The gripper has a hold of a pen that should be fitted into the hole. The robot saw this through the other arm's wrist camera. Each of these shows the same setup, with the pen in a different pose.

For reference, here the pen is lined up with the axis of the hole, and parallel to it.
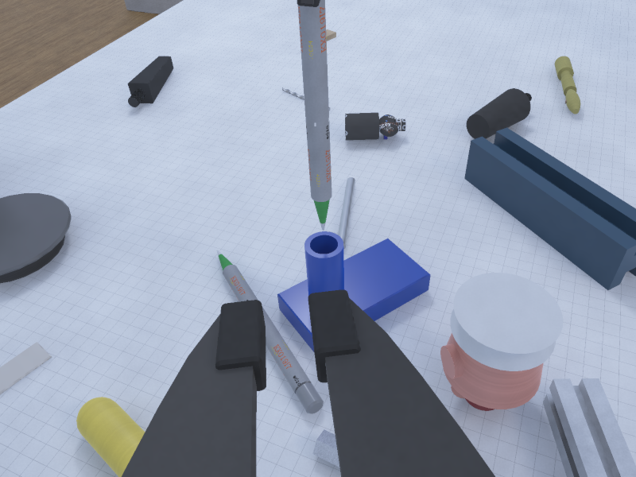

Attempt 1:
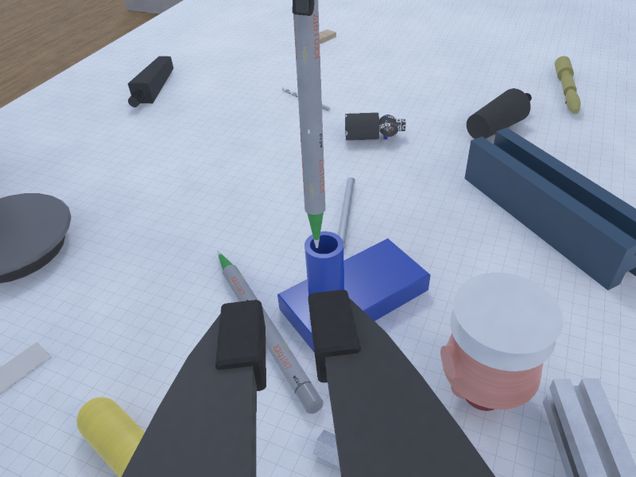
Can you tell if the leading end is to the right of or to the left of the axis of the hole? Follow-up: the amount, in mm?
3.4 mm left
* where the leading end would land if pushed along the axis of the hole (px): (317, 253)

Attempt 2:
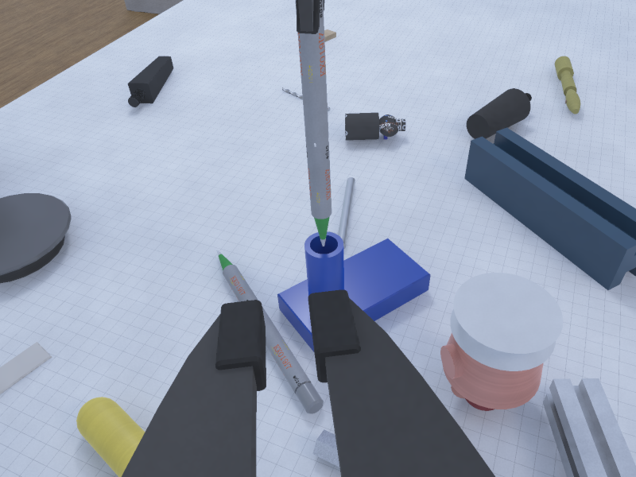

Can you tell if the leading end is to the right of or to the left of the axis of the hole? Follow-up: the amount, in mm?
0.3 mm left
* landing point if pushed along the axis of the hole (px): (323, 247)

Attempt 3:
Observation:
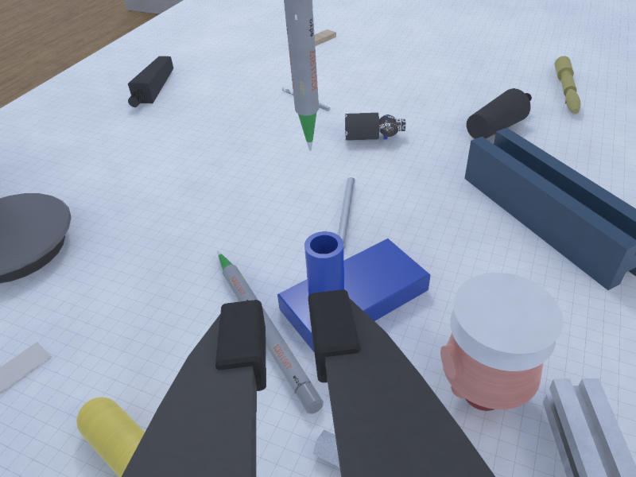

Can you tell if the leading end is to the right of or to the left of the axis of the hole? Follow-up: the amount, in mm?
3.6 mm left
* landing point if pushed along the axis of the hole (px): (316, 244)

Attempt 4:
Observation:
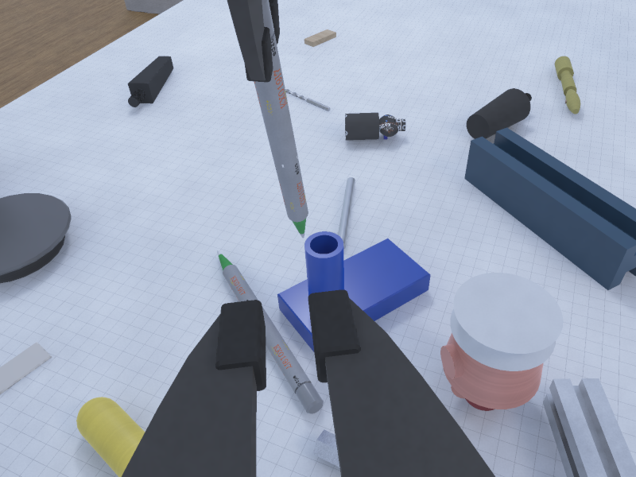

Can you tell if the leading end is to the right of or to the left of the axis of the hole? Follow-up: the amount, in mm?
9.8 mm left
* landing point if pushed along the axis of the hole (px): (303, 247)

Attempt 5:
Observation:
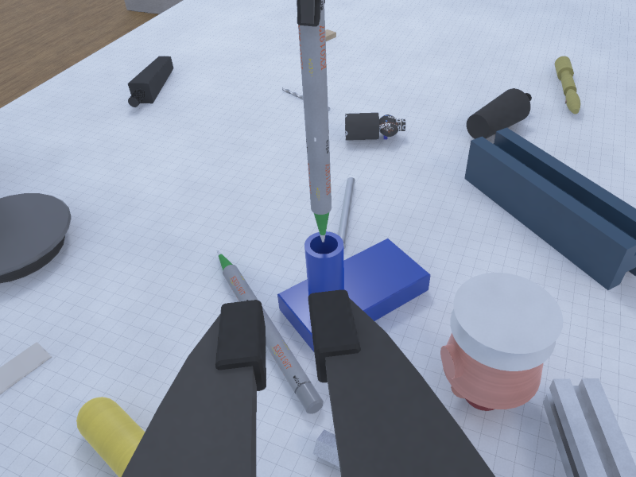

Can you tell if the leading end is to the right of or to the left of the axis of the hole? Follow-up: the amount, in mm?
0.4 mm left
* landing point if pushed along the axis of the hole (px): (323, 247)

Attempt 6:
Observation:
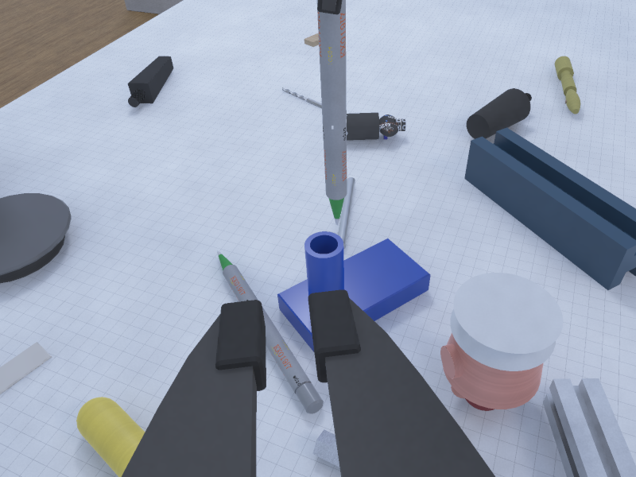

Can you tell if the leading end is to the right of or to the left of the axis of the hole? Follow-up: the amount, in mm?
6.7 mm right
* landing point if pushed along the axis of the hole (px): (337, 241)

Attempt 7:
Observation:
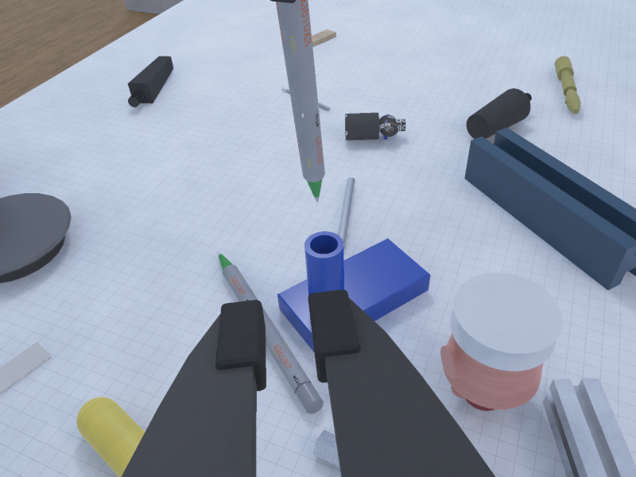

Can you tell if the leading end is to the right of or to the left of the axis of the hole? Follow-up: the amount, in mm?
2.0 mm left
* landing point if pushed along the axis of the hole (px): (319, 244)
